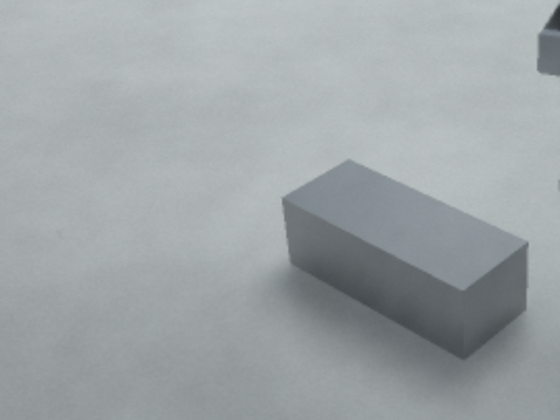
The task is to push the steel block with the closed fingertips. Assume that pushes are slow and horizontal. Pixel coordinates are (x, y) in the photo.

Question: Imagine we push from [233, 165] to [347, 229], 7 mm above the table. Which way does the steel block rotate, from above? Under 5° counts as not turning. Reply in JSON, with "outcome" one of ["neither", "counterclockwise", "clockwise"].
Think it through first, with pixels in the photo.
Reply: In the photo, it goes mostly right.
The center of mass is at [402, 253]. Projected to the push's height, it's at [402, 260].
The push's line passes through the center of mass.
Pushing right, through the center of mass, slides it with almost no turn.
Answer: {"outcome": "neither"}
